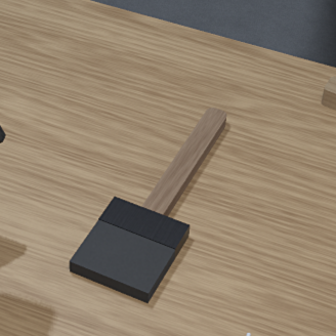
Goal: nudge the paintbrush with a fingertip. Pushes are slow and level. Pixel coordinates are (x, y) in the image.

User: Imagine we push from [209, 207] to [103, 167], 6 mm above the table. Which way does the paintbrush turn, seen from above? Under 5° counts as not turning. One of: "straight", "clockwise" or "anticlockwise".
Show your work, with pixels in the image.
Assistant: In the image, it goes mostly left.
The center of mass is at [152, 215].
The push's line passes above the center of mass.
Pushing left, above the center of mass, turns it counterclockwise.
Answer: anticlockwise
